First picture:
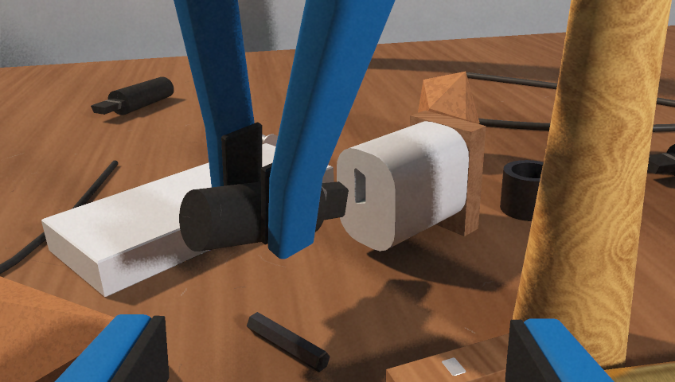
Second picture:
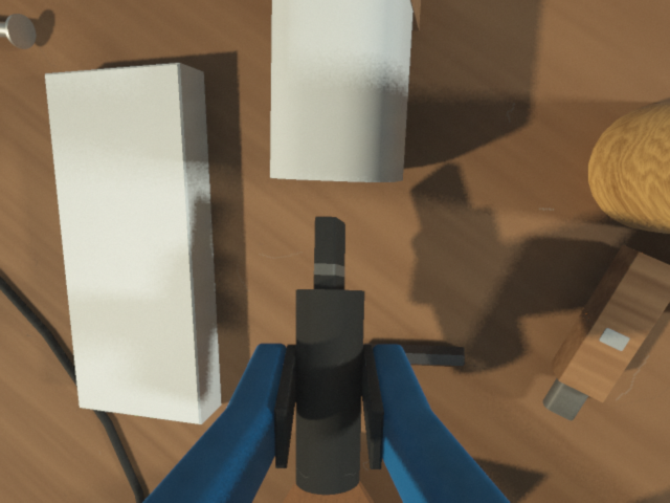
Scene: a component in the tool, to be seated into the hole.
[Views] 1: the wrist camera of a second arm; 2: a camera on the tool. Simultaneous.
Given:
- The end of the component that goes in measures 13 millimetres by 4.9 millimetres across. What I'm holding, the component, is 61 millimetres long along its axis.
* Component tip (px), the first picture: (341, 201)
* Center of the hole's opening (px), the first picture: (360, 187)
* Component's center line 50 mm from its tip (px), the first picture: (226, 216)
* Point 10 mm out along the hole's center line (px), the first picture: (339, 196)
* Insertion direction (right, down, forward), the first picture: [0.74, -0.30, 0.61]
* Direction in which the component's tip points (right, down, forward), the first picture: [0.66, -0.07, 0.75]
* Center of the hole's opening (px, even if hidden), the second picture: (326, 178)
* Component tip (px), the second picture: (331, 220)
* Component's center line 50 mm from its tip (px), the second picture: (328, 431)
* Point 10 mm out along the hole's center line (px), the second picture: (325, 220)
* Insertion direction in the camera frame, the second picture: [0.03, -0.98, -0.17]
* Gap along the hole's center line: 10 mm
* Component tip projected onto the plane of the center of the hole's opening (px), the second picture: (333, 178)
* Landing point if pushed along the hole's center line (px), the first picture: (362, 192)

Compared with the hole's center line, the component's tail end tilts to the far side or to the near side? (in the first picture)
Near side

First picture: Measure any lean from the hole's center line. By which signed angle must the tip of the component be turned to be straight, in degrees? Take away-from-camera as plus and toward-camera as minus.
-12.6°

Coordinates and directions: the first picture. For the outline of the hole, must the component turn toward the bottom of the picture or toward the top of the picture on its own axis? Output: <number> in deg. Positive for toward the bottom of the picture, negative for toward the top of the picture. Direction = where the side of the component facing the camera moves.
+1.0

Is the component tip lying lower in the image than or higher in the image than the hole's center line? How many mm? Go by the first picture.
Lower, 2 mm

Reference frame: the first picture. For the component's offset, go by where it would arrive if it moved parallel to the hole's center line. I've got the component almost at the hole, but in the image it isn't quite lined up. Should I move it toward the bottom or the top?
top

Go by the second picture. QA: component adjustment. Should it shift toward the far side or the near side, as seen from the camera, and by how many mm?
Near side, 1 mm

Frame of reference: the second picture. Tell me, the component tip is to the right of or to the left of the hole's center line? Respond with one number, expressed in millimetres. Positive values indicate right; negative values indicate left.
+1
